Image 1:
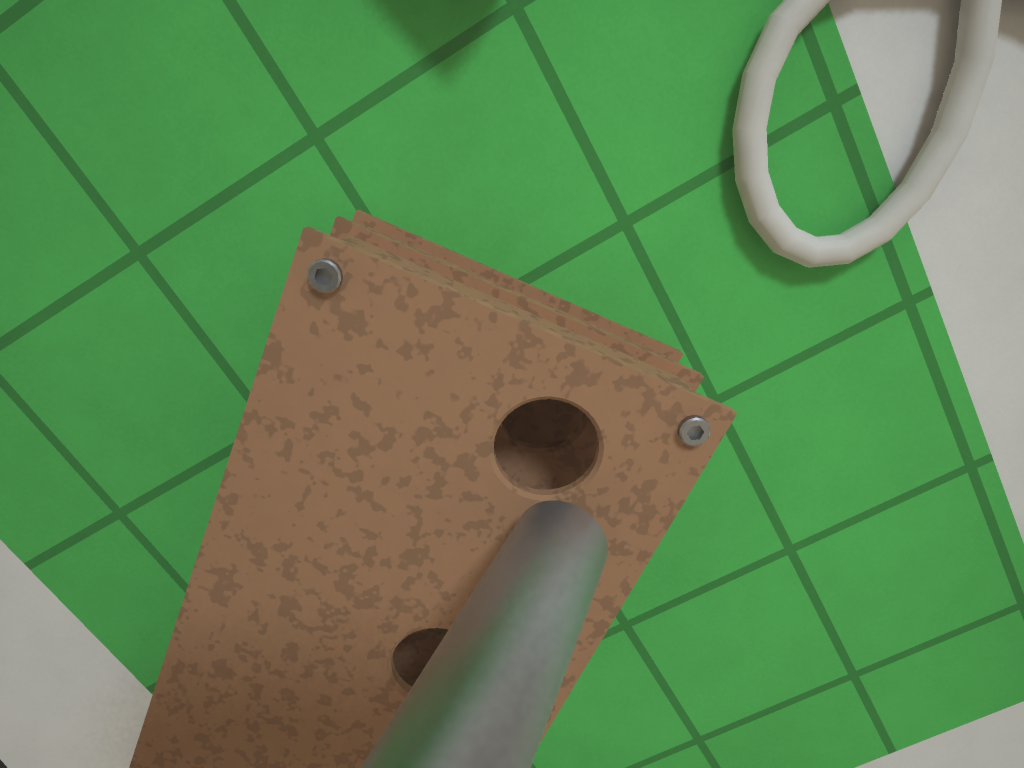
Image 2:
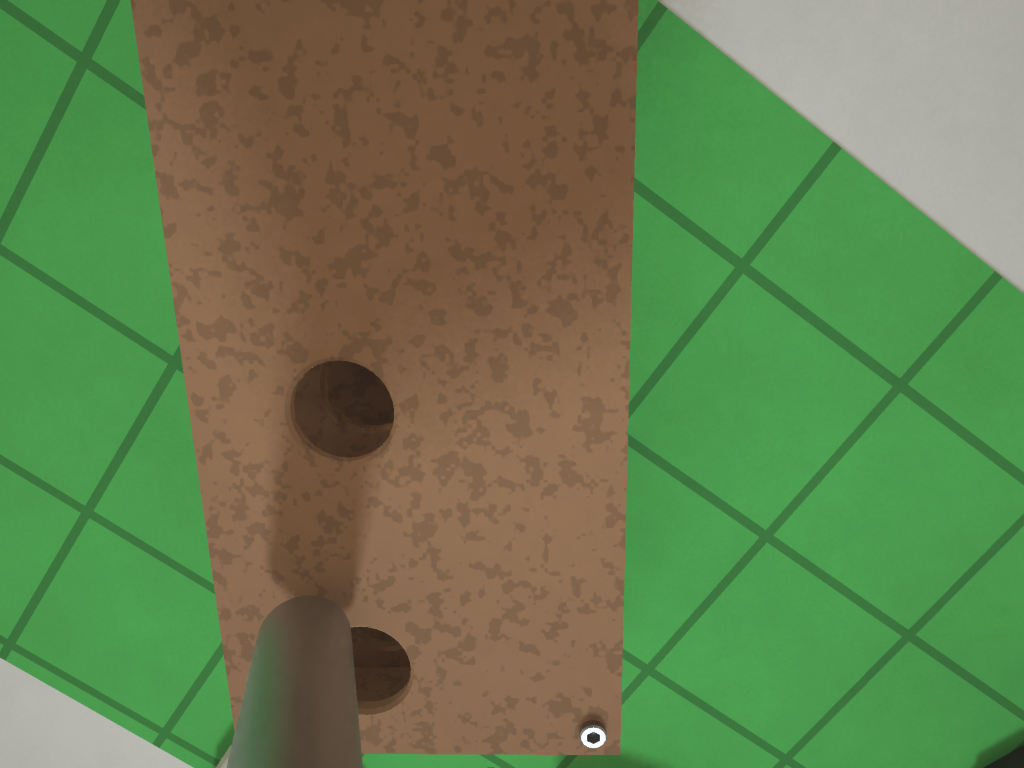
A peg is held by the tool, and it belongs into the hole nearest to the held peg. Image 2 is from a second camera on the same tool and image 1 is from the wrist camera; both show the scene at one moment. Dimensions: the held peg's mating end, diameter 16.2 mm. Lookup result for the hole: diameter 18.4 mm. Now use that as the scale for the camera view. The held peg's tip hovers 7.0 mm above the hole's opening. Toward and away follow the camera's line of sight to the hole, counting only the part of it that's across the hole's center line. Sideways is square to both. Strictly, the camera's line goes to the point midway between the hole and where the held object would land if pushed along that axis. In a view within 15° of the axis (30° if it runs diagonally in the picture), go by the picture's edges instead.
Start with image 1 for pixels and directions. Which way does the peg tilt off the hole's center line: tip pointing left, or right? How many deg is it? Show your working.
Tip at (561, 542)
30 mm back along its center line: (497, 670)
If it were straight, that would be at (579, 677)
The difference has a component of 80.6 px left
At about 7.84 px/mm, that's 80.6 / 7.84 = 10.3 mm
Its tail end leans asin(10.3 / 30) = 20° that way, so its tip points right
Answer: right, 20°
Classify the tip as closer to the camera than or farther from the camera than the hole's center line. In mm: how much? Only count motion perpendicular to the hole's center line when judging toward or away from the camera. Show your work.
Image 1: tip at (561, 542), hole at (546, 450)
Image 2: tip at (304, 639), hole at (362, 671)
Let g be the gap along the axis, d the offset away from image 1's camera, and s the offset to the right in image 1
s ≈ 0.4 mm
In image 1 it looks 15.8 mm out along the axis: 0.43 g + 0.9 d = 15.8
In image 2 it looks -1.7 mm out along the axis: 0.64 g - 0.46 d + 0.62 s = -1.7
Solving: g = 7.1 mm, d = 14.2 mm
Answer: farther, 14.2 mm
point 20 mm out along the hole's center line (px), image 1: (554, 510)
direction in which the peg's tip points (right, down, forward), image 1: [0.34, -0.33, 0.88]
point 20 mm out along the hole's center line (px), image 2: (331, 753)
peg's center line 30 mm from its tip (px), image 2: (297, 740)
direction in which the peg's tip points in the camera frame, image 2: [-0.28, -0.06, 0.96]
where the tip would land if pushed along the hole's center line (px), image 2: (317, 616)
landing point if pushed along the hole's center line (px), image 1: (558, 520)
